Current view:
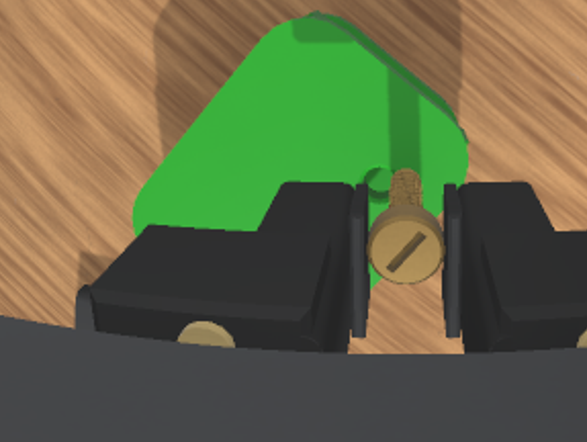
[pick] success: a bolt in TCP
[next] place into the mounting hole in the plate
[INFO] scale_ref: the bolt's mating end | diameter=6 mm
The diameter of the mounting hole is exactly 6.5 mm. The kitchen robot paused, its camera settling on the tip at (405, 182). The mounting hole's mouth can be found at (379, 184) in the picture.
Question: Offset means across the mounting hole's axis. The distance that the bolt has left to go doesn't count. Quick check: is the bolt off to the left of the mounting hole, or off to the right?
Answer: It's off to the right.

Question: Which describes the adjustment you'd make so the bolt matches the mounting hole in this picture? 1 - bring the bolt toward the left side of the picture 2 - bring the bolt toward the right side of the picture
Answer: 1

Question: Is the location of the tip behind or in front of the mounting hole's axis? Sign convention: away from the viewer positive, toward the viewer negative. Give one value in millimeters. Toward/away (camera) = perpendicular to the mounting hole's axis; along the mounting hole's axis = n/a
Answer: -1

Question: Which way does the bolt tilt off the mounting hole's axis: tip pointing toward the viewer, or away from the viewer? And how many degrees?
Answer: 3° toward

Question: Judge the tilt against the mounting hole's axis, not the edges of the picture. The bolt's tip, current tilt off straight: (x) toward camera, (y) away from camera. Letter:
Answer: x
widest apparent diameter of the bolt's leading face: 30 px
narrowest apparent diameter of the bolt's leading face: 28 px
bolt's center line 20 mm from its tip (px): (405, 219)
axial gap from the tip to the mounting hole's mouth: 0 mm
